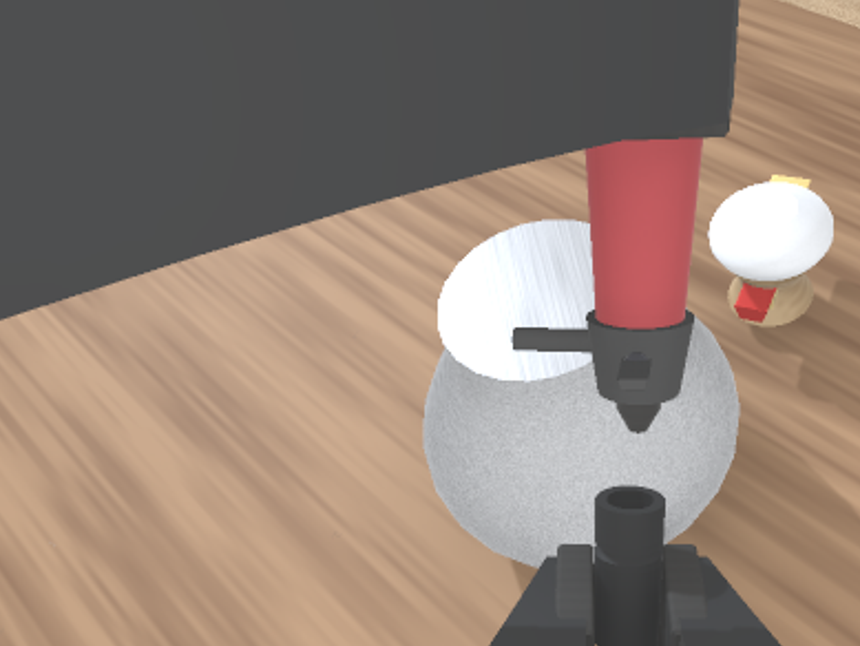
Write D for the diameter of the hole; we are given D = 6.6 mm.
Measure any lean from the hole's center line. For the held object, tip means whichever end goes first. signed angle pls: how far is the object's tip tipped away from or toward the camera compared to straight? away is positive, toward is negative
+3.2°
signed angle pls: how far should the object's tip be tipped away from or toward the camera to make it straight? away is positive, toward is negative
-3.2°
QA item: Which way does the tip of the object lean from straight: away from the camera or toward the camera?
The tip leans 3.2° away from the camera.
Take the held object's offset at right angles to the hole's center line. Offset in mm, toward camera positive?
4.0 mm
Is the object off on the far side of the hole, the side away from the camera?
No
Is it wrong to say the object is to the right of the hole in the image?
No
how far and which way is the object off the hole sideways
0.7 mm right
